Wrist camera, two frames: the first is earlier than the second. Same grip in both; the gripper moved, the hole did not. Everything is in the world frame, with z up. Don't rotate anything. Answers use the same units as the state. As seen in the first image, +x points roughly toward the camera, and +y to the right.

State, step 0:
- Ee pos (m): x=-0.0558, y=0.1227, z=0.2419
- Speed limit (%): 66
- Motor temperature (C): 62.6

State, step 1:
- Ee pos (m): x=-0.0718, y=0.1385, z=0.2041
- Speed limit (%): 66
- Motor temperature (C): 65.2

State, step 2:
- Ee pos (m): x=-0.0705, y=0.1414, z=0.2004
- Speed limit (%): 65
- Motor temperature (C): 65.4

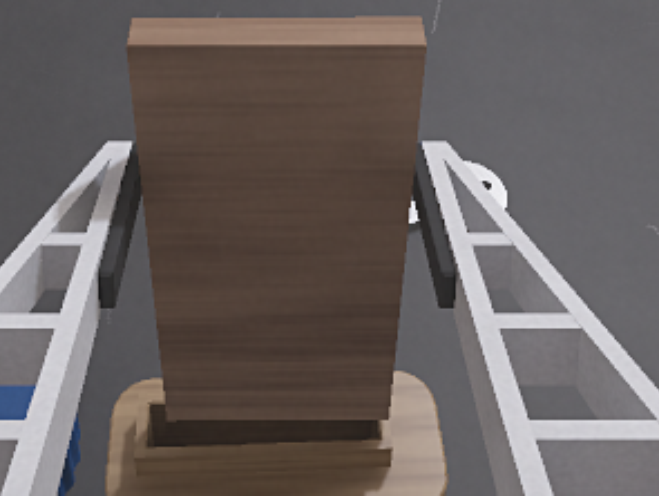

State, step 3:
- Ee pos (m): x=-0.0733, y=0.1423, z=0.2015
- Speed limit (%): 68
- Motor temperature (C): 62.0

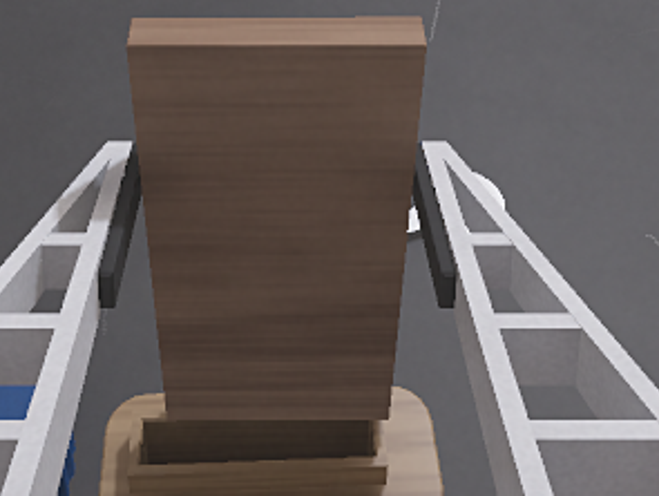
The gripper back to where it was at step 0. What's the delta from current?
x=0.0175, y=-0.0196, z=0.0404
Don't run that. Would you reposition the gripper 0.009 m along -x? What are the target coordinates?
x=-0.0823, y=0.1423, z=0.2015
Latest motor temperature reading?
62.0 C
